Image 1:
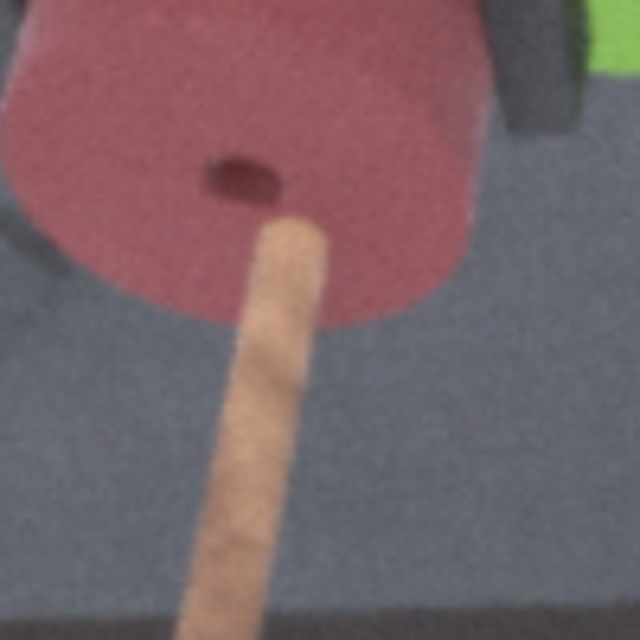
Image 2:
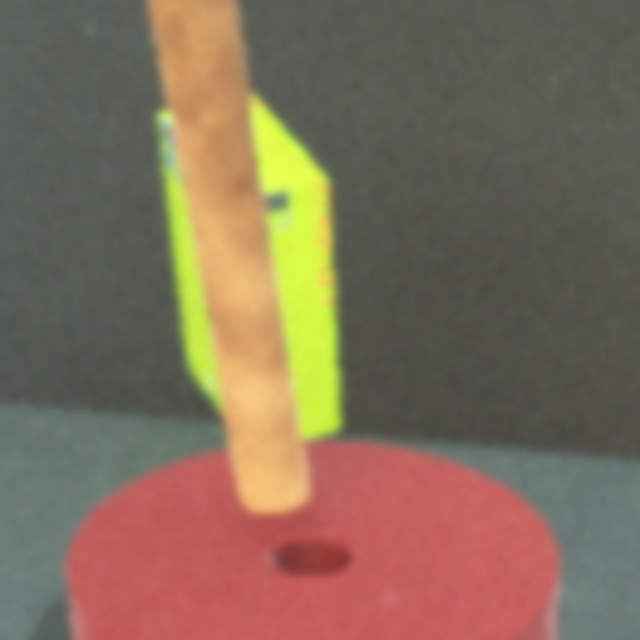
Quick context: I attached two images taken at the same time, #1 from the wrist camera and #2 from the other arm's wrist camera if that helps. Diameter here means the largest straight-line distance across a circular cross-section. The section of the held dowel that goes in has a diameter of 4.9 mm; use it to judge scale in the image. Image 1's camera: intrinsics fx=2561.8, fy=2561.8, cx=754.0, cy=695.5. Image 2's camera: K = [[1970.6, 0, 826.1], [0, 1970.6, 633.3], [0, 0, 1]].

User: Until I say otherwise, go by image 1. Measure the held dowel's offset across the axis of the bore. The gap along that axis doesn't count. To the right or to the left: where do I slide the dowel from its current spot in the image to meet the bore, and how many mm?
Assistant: To the left, 4.2 mm
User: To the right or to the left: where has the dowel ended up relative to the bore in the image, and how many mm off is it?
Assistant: To the right, 4.2 mm
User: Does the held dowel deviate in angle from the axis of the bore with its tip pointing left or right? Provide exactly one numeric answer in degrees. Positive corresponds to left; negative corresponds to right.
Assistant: 0
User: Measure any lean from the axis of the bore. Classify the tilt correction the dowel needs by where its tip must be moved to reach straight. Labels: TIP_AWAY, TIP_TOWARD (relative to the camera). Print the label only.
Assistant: TIP_TOWARD
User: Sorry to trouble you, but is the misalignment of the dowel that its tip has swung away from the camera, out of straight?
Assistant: Yes
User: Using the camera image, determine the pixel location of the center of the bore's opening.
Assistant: [244, 186]
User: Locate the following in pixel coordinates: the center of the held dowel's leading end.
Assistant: [293, 244]
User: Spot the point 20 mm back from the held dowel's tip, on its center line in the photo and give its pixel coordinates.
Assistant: [254, 444]
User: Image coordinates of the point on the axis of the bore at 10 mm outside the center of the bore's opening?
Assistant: [221, 297]
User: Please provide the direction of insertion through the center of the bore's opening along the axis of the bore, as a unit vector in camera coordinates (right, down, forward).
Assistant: [0.07, -0.88, 0.48]
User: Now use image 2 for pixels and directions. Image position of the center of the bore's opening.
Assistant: [311, 552]
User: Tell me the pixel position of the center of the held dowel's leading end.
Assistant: [274, 491]
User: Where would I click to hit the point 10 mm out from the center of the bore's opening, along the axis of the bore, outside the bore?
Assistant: [308, 429]
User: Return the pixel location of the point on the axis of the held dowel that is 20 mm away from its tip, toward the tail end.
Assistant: [234, 249]
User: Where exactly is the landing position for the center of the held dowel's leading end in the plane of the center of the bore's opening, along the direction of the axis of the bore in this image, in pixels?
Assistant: [276, 526]
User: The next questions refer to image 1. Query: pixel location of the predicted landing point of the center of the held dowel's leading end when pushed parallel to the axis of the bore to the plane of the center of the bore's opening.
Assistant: [299, 212]
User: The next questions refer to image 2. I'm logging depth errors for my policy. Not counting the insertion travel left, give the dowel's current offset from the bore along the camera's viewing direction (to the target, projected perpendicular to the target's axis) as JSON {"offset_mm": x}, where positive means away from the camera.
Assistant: {"offset_mm": 3.8}
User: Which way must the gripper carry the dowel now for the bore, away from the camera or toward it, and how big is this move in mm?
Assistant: Toward the camera, 3.8 mm.
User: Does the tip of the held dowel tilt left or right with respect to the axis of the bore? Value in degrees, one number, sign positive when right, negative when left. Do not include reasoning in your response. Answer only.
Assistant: 6
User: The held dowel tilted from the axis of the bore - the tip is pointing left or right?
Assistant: right
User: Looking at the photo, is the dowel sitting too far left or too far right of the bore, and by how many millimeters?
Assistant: Too far left, 2.4 mm
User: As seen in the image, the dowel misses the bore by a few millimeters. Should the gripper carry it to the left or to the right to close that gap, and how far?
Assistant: To the right, 2.4 mm
